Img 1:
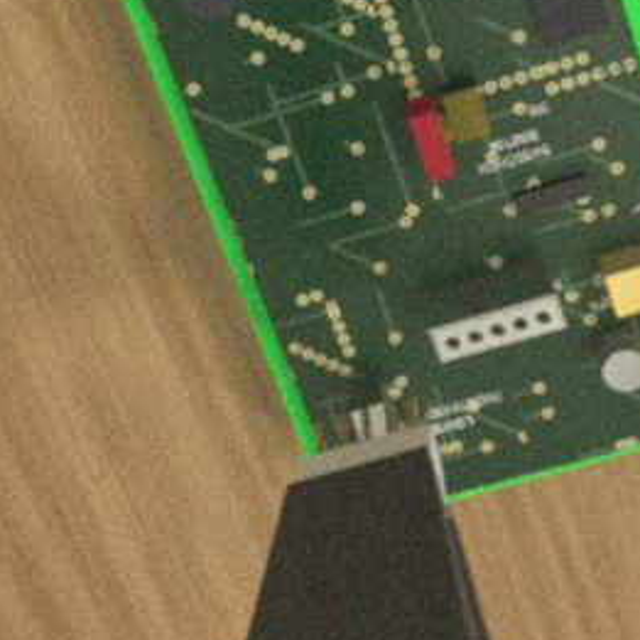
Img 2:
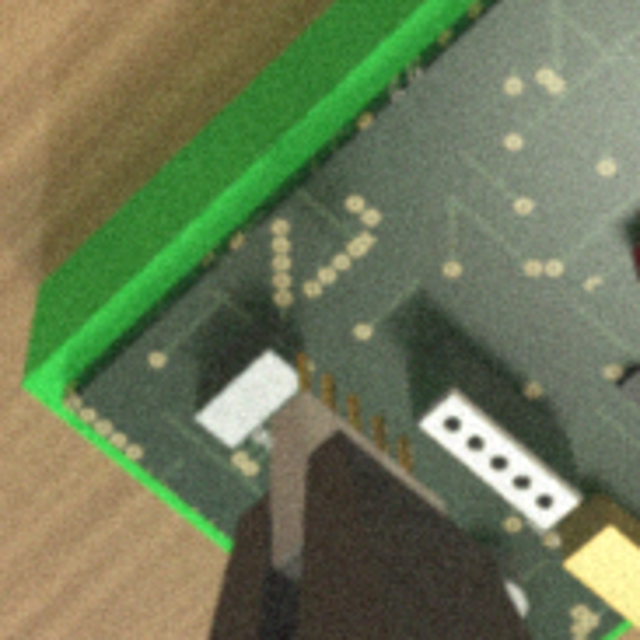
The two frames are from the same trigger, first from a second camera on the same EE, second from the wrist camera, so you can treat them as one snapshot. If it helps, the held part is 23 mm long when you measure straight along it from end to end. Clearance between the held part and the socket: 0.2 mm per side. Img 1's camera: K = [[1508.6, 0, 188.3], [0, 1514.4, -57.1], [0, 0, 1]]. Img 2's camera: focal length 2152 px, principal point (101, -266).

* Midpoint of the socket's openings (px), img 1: (497, 331)
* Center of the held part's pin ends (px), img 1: (365, 411)
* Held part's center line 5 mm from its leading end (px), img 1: (367, 440)
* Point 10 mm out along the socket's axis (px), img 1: (510, 383)
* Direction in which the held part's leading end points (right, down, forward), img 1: [0.06, -0.29, 0.95]
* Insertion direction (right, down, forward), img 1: [0.06, -0.29, 0.95]
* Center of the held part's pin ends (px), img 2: (353, 399)
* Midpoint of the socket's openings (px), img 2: (499, 463)
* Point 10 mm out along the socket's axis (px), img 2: (514, 546)
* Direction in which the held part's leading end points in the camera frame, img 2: [0.06, -0.29, 0.95]
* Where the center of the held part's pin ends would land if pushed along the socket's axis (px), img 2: (349, 347)
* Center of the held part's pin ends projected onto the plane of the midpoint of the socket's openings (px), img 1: (362, 374)
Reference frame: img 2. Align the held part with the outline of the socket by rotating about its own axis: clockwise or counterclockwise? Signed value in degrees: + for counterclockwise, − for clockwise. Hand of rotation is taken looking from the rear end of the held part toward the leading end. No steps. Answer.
0
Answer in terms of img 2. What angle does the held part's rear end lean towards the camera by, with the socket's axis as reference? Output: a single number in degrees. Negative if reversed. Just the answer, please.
0
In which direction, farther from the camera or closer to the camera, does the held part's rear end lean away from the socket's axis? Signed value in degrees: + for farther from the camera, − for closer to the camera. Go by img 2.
0
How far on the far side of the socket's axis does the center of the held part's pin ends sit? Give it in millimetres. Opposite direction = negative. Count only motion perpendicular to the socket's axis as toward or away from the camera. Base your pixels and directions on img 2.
-11.7
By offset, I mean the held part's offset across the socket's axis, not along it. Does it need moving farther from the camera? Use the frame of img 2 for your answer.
Yes.
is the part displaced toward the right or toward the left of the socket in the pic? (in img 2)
toward the left
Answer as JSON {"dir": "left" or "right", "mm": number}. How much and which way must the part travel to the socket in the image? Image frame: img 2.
{"dir": "right", "mm": 10.4}
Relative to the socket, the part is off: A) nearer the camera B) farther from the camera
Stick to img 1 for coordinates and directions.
B
